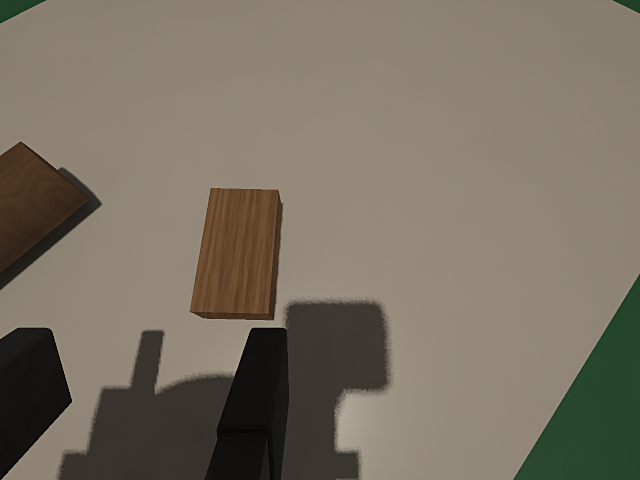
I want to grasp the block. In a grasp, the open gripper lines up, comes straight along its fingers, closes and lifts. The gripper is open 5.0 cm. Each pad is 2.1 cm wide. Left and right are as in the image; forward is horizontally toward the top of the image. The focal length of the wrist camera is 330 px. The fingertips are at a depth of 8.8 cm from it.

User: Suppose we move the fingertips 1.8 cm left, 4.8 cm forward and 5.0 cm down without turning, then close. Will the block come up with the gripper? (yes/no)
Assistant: no

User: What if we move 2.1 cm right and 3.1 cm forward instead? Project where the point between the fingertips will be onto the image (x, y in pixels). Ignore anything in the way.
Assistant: (245, 256)

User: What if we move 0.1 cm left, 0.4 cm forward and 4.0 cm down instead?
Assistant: (204, 356)

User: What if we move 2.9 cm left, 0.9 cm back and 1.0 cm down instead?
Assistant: (65, 401)

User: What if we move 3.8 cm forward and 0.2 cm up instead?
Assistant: (178, 233)

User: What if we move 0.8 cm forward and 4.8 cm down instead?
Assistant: (214, 346)

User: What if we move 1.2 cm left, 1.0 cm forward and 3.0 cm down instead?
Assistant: (166, 337)
